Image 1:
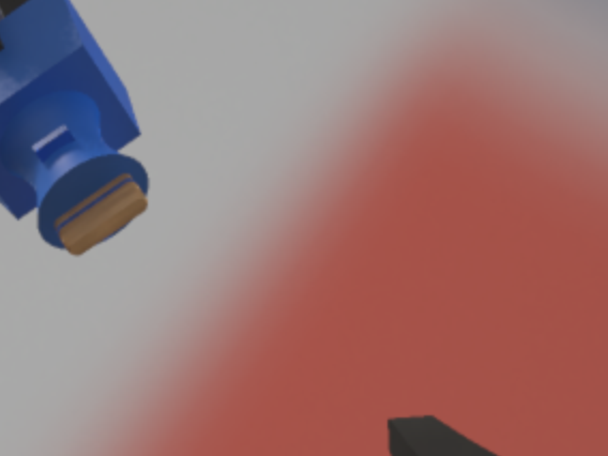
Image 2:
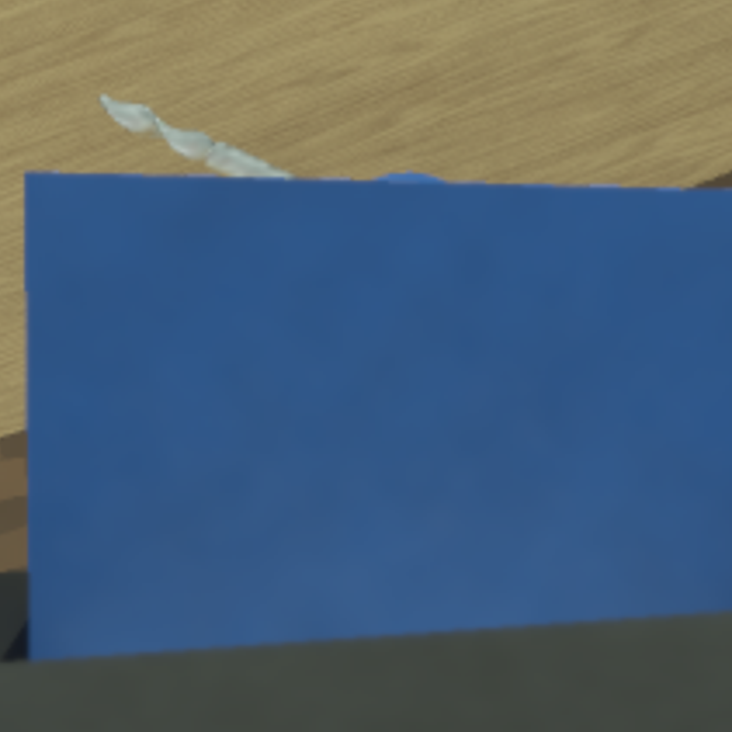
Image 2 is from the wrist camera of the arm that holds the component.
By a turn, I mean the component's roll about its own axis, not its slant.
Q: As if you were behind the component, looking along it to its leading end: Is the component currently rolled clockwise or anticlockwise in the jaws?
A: Clockwise
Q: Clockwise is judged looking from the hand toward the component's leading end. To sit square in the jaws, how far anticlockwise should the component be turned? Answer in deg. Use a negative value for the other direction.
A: 6
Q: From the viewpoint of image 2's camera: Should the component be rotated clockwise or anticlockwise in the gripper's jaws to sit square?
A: Anticlockwise
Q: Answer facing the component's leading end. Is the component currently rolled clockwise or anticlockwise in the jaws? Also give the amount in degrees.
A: 6 deg anticlockwise
